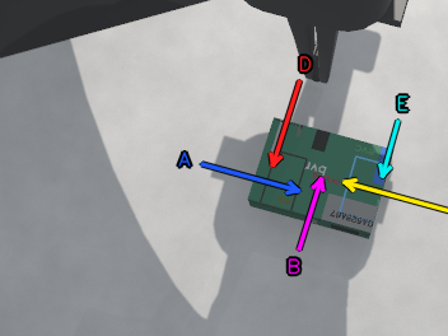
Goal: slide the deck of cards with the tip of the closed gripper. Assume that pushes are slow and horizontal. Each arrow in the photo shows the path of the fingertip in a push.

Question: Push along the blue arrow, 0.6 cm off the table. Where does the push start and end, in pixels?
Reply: From (202, 164) to (298, 190)

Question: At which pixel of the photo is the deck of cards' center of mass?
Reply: (321, 178)

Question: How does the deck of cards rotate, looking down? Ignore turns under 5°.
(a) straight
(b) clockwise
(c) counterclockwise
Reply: c
